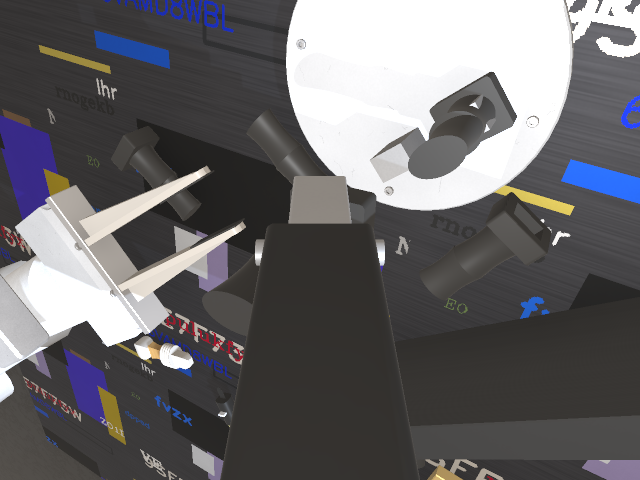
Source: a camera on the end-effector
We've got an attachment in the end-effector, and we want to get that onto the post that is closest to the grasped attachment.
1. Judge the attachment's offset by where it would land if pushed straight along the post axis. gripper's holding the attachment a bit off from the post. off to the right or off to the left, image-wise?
to the left
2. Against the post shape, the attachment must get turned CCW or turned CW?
CCW
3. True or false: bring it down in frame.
False
